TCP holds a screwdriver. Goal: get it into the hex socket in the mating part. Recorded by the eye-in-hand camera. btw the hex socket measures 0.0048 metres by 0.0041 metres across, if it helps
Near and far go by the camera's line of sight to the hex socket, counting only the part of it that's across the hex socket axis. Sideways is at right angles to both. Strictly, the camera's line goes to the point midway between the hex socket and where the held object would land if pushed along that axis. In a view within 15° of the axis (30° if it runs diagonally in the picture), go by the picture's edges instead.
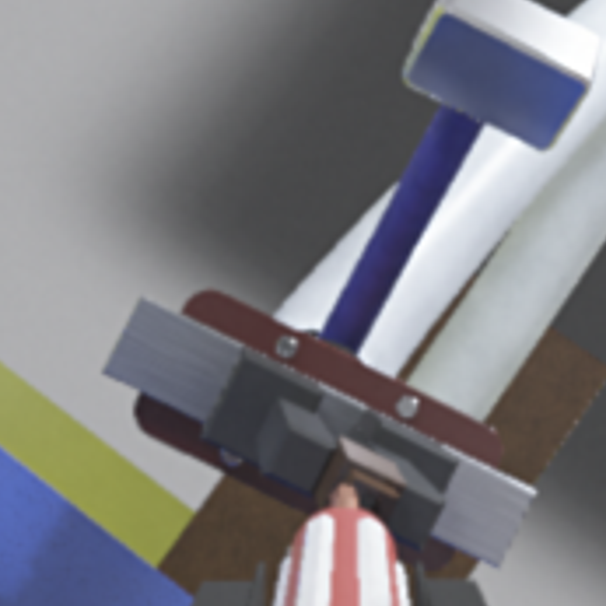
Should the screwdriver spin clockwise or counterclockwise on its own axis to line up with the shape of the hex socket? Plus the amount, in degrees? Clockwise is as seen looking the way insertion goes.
Unclear from this view: probably between 32° clockwise and 0°. I'd look again from closer, or from another side.

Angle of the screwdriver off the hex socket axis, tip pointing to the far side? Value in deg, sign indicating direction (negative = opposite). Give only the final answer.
5

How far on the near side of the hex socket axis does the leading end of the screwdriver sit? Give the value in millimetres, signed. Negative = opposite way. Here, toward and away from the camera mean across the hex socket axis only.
4.4

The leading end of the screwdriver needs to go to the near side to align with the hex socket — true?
no

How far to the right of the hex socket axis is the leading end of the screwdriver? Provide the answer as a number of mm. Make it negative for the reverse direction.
-2.9
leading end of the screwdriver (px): (344, 497)
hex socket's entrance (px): (367, 508)
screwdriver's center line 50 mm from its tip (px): (342, 573)
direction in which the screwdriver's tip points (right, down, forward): [-0.02, -0.01, 1.00]
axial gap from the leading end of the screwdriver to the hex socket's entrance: 4.5 mm
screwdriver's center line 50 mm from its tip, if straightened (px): (379, 592)
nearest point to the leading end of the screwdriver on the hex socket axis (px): (370, 515)
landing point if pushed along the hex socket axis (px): (341, 490)
